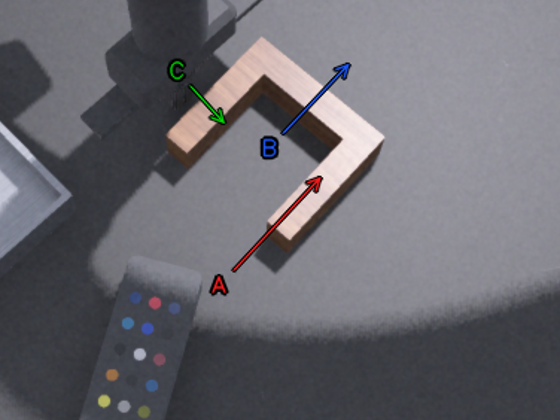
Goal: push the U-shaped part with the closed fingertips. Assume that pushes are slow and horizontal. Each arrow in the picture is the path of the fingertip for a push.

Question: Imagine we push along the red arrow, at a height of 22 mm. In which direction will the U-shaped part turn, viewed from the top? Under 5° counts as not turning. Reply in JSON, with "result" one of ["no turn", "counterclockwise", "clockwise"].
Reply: {"result": "counterclockwise"}
